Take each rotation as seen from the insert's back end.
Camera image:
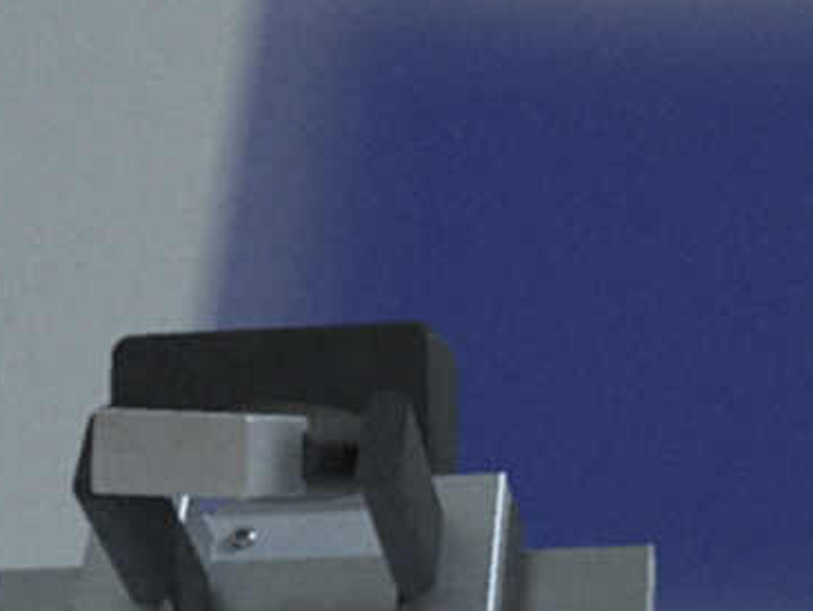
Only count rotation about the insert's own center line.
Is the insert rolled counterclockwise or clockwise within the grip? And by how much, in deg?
5 deg counterclockwise
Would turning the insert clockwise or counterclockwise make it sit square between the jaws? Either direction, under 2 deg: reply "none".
clockwise
